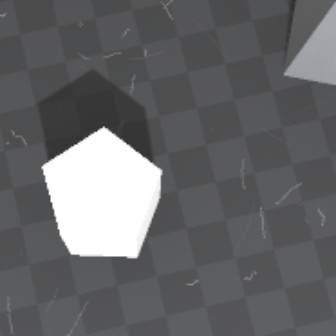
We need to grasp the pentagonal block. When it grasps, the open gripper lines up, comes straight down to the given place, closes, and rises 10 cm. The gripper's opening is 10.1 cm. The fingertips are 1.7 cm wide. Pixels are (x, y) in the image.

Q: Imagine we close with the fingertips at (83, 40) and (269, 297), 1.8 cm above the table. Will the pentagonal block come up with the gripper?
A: No
